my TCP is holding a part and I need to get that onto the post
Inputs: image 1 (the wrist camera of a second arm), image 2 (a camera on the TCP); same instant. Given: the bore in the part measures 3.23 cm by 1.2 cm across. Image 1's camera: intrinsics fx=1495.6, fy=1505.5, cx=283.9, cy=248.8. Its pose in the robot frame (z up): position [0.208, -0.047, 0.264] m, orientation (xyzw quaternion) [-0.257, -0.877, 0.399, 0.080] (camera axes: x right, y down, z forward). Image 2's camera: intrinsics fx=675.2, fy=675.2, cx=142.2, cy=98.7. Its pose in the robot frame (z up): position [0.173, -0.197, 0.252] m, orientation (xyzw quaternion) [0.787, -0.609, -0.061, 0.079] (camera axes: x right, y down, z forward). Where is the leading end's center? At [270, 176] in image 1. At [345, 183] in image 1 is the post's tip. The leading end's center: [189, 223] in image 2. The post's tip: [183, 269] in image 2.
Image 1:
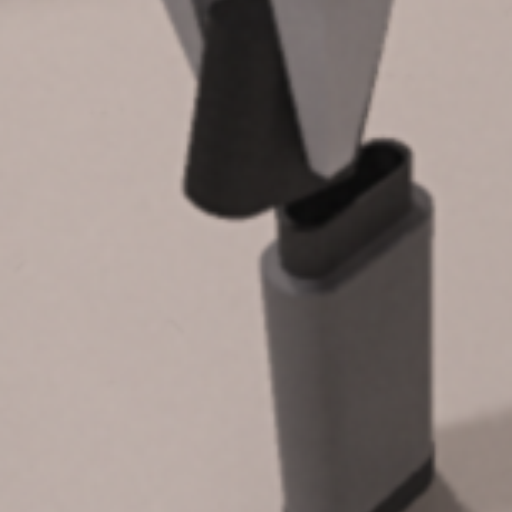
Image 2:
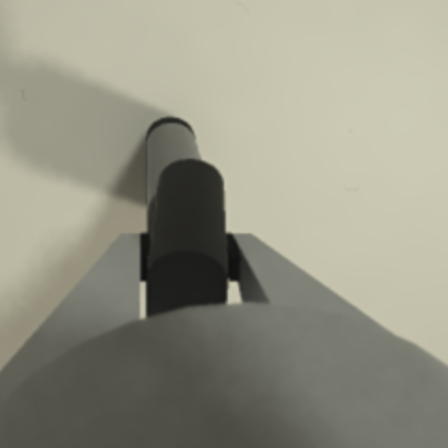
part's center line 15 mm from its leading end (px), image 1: [285, 100]
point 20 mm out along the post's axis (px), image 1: [340, 93]
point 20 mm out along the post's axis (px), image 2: [189, 309]
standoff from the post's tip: 12.5 mm
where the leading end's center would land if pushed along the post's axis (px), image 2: [185, 205]
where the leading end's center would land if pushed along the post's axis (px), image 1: [275, 231]
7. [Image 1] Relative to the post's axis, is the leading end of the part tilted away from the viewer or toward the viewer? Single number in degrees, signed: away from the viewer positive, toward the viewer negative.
-6
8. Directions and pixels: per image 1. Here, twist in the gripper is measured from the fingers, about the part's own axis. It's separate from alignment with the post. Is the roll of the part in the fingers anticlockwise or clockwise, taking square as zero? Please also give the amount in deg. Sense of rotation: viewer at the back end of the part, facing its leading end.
0 deg
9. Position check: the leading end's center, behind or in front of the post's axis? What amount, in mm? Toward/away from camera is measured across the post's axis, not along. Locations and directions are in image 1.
in front, 11.9 mm
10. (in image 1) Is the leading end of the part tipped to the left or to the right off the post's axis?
left
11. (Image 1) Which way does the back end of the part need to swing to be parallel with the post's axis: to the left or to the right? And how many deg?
left, 13 deg
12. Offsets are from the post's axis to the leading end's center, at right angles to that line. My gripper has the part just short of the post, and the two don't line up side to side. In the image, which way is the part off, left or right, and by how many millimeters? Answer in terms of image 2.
Right, 3.0 mm
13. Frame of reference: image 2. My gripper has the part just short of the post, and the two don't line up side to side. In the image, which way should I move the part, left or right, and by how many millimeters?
Left, 3.0 mm
